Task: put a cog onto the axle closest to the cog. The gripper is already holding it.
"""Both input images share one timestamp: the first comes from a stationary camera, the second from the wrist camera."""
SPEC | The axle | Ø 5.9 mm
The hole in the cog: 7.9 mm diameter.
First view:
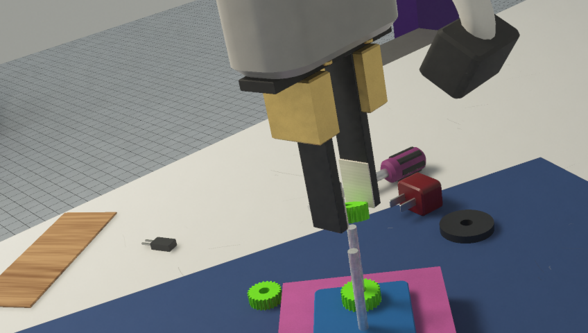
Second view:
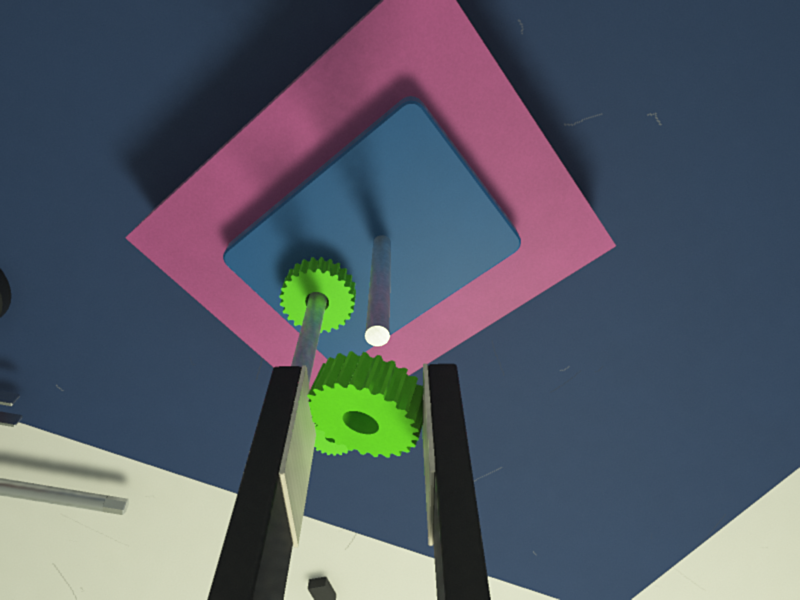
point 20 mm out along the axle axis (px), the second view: [374, 389]
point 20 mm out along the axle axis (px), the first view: [348, 219]
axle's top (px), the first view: [352, 250]
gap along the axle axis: 19.3 mm
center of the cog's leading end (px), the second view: [373, 390]
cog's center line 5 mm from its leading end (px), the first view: [346, 211]
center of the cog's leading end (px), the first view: [347, 220]
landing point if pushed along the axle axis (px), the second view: [375, 339]
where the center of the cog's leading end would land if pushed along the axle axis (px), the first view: [351, 250]
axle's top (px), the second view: [377, 336]
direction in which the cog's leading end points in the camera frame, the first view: [0.13, 0.99, 0.08]
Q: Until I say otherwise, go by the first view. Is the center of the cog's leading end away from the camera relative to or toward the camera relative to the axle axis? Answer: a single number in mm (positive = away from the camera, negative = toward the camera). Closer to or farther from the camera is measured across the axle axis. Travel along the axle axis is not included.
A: 0.9
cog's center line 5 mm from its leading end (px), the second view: [365, 408]
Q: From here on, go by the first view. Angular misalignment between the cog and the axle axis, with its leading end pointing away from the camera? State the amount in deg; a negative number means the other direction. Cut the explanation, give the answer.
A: -20
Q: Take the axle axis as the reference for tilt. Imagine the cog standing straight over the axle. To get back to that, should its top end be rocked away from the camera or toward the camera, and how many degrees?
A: Toward the camera, 20 degrees.
